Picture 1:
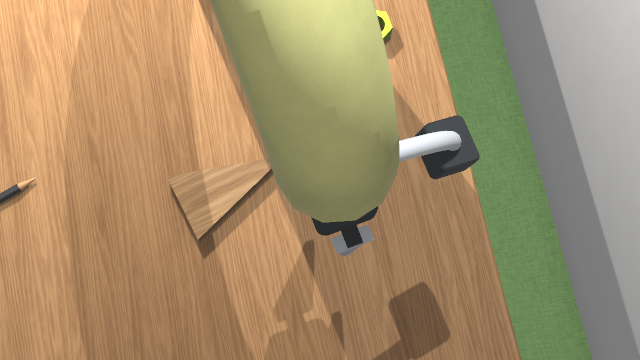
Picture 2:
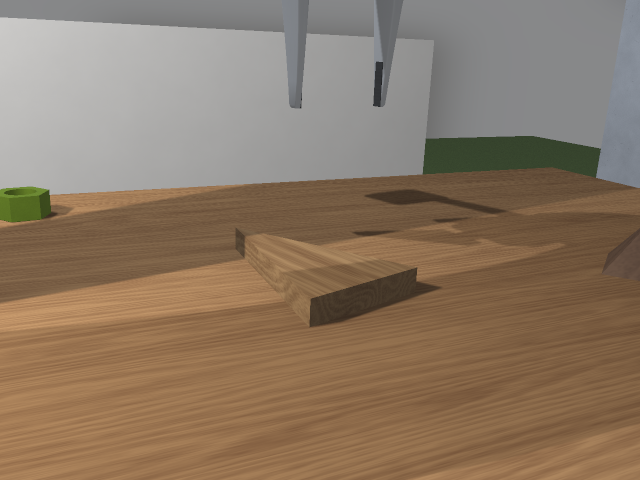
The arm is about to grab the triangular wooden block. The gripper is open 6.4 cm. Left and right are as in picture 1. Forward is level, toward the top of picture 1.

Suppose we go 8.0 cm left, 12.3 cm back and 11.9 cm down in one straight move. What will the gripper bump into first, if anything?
The table
